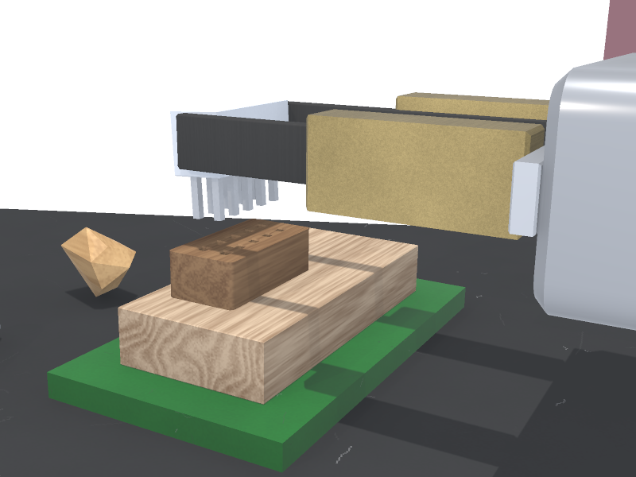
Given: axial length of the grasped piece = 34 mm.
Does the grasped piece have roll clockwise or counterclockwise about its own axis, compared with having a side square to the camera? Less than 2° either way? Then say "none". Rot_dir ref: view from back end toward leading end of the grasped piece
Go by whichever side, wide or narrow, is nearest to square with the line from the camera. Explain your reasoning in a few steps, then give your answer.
Across its leading end, its midline runs from [224, 207] to [251, 210]
Square to the camera, that would run from [221, 209] to [253, 208]
So it's rolled about 35° clockwise
=> clockwise
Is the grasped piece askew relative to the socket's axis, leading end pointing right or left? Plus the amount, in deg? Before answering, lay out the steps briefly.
Leading end at [237, 208]
30 mm back along its center line: [232, 116]
If it were straight, that would be at [237, 117]
The difference has a component of 4.7 px left
At about 3.16 px/mm, that's 4.7 / 3.16 = 1.5 mm
Its back end leans asin(1.5 / 30) = 3° that way, so its leading end points right
=> right, 3°
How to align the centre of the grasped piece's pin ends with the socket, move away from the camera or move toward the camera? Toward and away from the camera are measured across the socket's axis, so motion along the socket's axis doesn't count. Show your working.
Leading end at [237, 208], socket at [243, 238]
Gap along the axis ≈ 7.9 mm
Pushed straight in, it lands at [237, 232]
Its miss has a component of 6.4 px away from the camera
Scale that way ≈ 0.82 px/mm
Offset = 6.4 / 0.82 = 7.8 mm
=> toward
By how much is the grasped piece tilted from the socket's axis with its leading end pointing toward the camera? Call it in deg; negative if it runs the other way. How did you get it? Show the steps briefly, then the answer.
If it were straight, the grasped piece would be seen about 76° from end-on
It's seen about 78° from end-on
Its back end leans 78 - 76 = 2° away from the camera, so its leading end points toward the camera
=> 2
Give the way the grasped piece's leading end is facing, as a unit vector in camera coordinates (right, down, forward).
[0.03, 0.97, 0.24]
